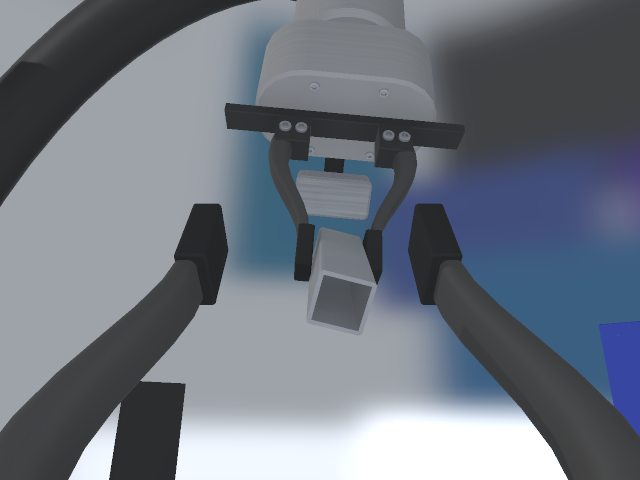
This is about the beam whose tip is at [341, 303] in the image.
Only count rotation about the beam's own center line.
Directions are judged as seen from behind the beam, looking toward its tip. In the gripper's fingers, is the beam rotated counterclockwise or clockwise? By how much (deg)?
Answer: counterclockwise, 10 degrees

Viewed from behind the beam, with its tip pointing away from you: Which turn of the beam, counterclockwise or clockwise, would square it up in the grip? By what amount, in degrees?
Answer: clockwise, 10 degrees

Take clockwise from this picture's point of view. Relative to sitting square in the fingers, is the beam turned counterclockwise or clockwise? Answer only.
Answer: clockwise

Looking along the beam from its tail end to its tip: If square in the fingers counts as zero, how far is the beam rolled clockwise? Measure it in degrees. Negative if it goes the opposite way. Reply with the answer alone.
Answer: -10
